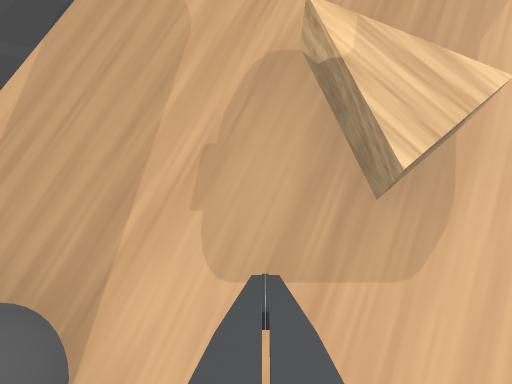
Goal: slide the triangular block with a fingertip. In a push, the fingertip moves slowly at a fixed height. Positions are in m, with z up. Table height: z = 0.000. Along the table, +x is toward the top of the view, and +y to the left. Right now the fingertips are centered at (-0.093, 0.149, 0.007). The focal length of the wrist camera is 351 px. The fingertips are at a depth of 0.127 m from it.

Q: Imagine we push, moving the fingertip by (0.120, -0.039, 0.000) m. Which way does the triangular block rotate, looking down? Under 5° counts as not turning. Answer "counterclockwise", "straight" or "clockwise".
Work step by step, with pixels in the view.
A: The push goes from (265, 282) to (344, 25).
In the view, it goes mostly up.
The center of mass is at (390, 97). Projected to the push's height, it's at (384, 108).
The push's line passes left of the center of mass.
Pushing up, left of the center of mass, turns it clockwise.
Answer: clockwise
